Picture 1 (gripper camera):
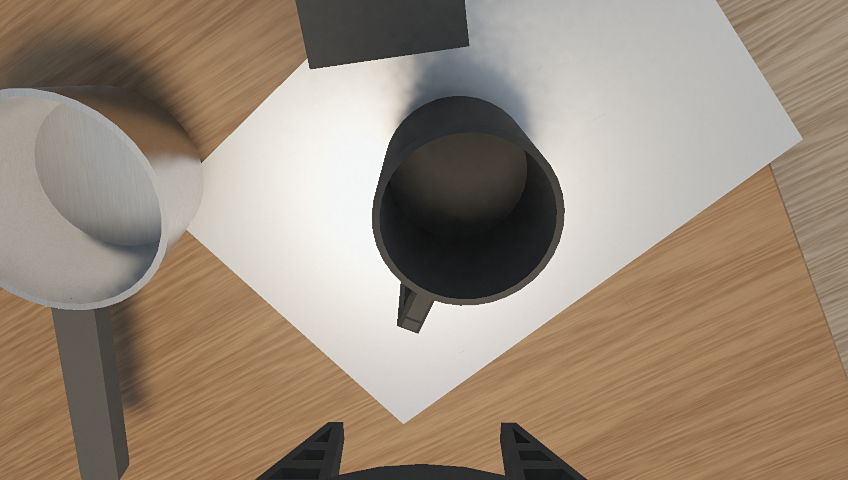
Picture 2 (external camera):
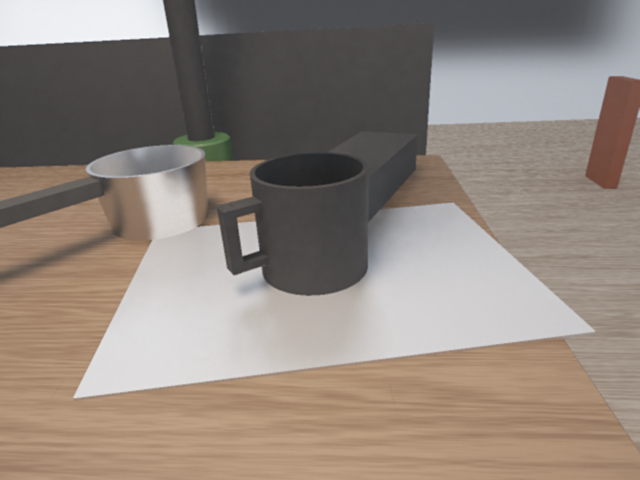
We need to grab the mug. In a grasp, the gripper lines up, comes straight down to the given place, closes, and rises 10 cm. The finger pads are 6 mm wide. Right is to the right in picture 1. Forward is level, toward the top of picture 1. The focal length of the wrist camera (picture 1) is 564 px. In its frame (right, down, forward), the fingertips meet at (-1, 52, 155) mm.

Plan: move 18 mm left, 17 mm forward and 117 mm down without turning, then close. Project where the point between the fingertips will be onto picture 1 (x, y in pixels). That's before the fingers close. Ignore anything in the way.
(382, 223)

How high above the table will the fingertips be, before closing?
76 mm

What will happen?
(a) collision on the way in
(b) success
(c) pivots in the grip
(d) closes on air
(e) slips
b

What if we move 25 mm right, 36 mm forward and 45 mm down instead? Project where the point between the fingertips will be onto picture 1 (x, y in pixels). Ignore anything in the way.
(500, 245)

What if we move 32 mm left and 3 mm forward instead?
(302, 421)

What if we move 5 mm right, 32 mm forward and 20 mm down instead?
(439, 292)
